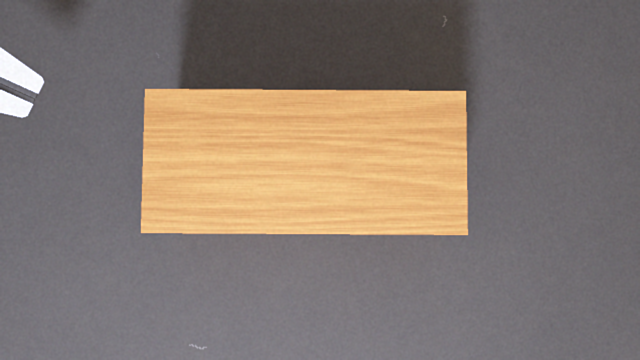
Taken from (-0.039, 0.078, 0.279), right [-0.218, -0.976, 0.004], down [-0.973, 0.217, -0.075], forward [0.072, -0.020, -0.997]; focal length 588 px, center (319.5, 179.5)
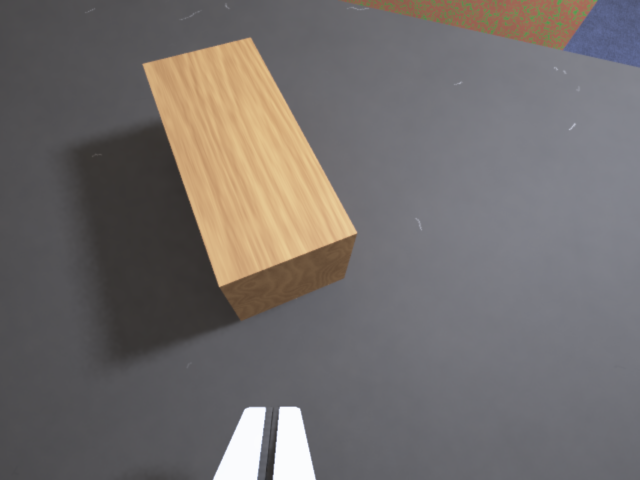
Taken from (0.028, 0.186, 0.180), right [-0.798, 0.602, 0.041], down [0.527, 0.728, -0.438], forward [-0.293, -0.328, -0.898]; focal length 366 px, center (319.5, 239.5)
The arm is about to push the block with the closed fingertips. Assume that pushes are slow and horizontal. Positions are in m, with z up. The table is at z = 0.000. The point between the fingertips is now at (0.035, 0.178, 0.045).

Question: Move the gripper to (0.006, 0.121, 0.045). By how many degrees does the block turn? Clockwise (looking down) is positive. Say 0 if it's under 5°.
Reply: 0

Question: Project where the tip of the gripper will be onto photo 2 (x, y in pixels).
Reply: (251, 240)

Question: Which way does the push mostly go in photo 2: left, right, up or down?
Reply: up

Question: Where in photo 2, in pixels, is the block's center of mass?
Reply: (246, 174)

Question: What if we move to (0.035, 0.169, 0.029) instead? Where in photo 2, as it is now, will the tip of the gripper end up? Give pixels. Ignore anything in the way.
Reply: (263, 392)
